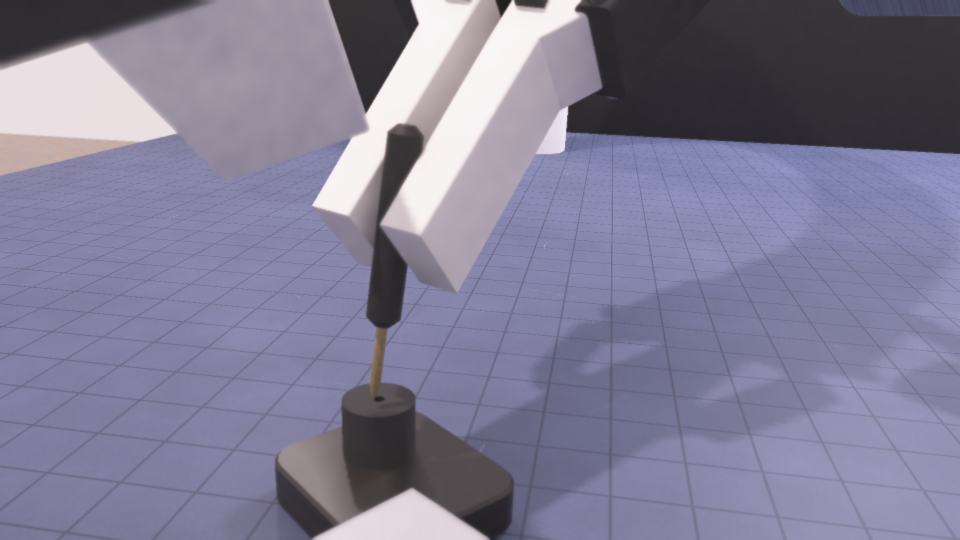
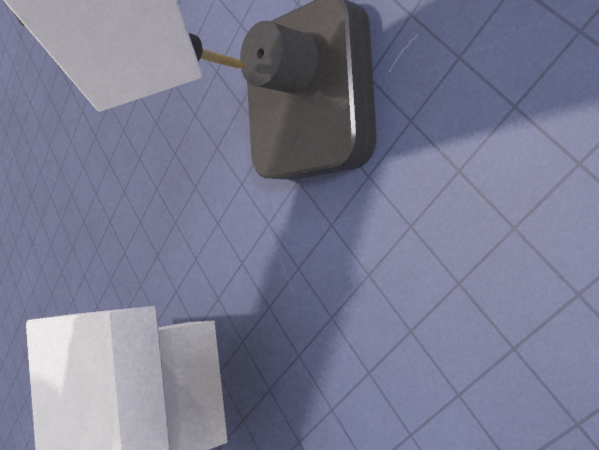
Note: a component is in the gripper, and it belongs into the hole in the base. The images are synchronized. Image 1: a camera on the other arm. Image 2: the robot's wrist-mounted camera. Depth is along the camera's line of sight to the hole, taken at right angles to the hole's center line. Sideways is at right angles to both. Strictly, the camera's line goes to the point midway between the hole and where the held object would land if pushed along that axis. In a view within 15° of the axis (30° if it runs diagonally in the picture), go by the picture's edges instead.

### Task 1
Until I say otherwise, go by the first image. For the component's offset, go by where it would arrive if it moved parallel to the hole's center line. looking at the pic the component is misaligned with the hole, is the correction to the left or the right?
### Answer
to the right
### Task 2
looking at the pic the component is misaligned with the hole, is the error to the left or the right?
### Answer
to the left
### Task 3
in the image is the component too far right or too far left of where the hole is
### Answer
too far left
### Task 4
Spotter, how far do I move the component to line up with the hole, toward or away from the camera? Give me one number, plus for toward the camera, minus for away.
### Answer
-4.1 mm
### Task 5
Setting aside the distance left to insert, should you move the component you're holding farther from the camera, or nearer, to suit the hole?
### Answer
Farther
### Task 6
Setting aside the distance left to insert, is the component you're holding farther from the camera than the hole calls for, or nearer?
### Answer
Nearer
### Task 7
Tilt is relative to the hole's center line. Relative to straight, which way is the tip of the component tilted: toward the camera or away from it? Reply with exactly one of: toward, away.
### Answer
toward
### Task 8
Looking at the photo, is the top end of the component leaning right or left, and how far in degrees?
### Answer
Right, 7°
